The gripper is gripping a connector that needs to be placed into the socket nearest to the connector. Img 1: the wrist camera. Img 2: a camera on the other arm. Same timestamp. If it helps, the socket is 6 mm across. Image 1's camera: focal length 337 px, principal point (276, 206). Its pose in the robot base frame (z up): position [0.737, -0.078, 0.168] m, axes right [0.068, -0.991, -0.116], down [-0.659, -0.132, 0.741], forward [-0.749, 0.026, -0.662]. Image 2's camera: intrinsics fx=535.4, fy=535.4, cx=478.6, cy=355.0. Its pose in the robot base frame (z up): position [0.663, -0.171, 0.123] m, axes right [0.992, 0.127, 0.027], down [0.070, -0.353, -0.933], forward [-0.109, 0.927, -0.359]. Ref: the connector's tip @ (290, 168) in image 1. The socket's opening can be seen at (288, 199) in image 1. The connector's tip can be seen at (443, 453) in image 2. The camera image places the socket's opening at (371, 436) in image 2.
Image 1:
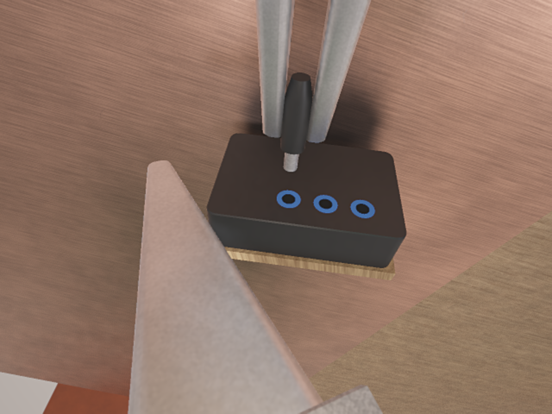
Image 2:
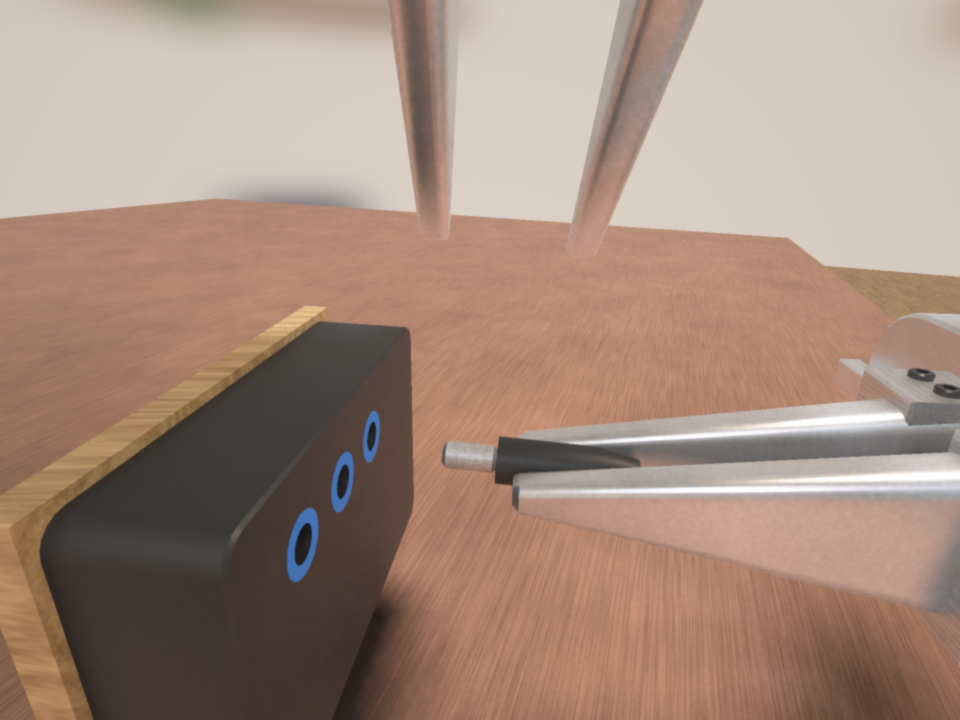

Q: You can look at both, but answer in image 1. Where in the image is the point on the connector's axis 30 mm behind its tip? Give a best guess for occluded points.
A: (298, 101)
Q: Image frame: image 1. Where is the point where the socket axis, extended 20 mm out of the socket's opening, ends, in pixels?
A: (293, 164)
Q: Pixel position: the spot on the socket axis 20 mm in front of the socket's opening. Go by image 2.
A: (469, 445)
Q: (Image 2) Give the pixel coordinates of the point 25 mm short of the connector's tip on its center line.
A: (566, 467)
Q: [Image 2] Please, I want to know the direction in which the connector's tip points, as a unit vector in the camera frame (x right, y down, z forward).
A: [-0.99, -0.09, 0.09]
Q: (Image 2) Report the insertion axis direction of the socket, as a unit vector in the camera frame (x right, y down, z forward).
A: [-0.99, -0.07, 0.11]
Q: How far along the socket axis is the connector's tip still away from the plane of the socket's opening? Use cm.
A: 1.45 cm
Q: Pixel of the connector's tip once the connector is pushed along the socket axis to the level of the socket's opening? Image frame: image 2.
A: (374, 447)
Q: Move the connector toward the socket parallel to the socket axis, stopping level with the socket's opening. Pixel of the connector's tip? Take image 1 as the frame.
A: (286, 193)
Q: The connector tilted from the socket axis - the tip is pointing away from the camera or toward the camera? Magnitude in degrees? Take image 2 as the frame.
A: toward, 1 deg
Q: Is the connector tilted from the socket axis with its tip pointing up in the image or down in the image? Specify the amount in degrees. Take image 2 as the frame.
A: up, 1 deg
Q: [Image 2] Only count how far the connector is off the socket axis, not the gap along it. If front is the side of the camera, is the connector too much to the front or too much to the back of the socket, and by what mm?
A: Too much to the back, 2.6 mm.
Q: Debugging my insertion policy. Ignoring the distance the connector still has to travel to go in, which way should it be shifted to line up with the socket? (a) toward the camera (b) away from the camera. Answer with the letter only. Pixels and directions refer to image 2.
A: a
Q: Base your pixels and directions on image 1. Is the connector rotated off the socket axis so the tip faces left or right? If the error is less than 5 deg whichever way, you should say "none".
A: none
